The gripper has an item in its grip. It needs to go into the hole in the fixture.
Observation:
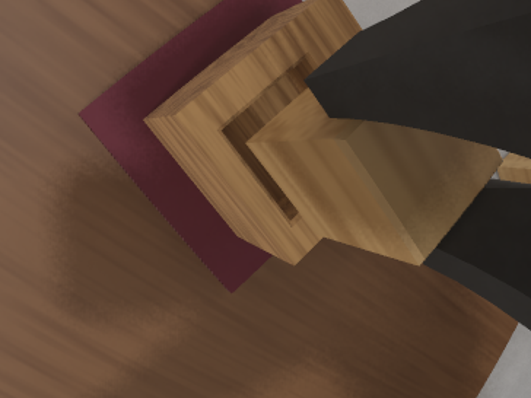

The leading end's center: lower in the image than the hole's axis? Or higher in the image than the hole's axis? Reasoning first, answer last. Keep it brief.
Leading end at (321,151), hole at (300,139)
Gap along the axis ≈ 14.3 mm
Pushed straight in, it lands at (289,148)
Its miss has a component of 10.1 px down in the image
Scale that way ≈ 4.3 px/mm
Offset = 10.1 / 4.3 = 2.3 mm
=> lower
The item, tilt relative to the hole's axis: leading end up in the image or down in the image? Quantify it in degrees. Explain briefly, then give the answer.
Leading end at (321,151)
30 mm back along its center line: (413,151)
If it were straight, that would be at (417,158)
The difference has a component of 6.7 px up in the image
At about 6.44 px/mm, that's 6.7 / 6.44 = 1.0 mm
Its back end leans asin(1.0 / 30) = 2° that way, so its leading end points down in the image
=> down, 2 degrees
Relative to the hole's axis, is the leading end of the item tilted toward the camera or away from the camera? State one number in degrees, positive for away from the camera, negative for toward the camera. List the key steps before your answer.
Leading end at (321,151)
30 mm back along its center line: (413,151)
If it were straight, that would be at (417,158)
The difference has a component of 4.1 px toward the camera
At about 4.72 px/mm, that's 4.1 / 4.72 = 0.9 mm
Its back end leans asin(0.9 / 30) = 2° that way, so its leading end points away from the camera
=> 2
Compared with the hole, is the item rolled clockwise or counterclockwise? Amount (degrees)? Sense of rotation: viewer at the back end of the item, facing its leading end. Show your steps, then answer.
Across its leading end, its midline runs from (289,108) to (350,191)
Matched to the hole, that would run from (289,108) to (350,191)
So it's rolled about 0°
=> 0 degrees
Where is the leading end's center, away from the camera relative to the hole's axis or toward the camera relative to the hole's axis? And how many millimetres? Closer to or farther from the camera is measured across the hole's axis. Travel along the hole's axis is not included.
toward, 2.7 mm
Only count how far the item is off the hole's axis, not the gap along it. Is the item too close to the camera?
Yes.
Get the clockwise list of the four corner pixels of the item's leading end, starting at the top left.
(249,143), (326,75), (383,157), (314,227)
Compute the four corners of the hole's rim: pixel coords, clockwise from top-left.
(222,130), (307,57), (367,147), (292,221)
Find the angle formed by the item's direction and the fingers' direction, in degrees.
3 degrees
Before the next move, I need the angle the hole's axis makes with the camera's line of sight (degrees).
28 degrees
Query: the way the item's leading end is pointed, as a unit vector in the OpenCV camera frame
[-0.30, -0.02, 0.95]
